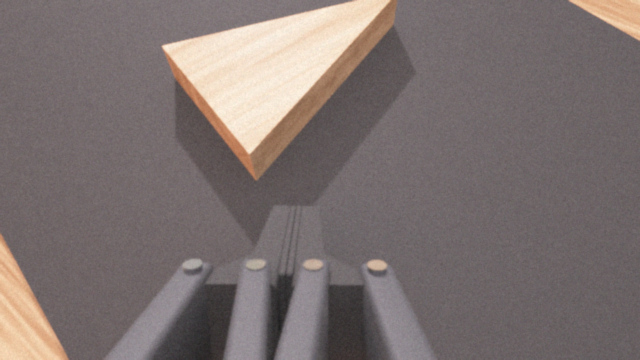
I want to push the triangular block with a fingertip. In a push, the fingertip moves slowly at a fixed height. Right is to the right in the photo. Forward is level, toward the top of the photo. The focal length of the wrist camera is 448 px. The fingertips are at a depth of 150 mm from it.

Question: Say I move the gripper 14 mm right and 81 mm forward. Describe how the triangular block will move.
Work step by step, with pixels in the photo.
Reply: The push goes from [297, 237] to [335, 61].
In the photo, it goes mostly up.
The center of mass is at [277, 73].
The push's line passes right of the center of mass.
Pushing up, right of the center of mass, turns it counterclockwise.
Answer: It slides, and turns counterclockwise by about 15° (seen from above).
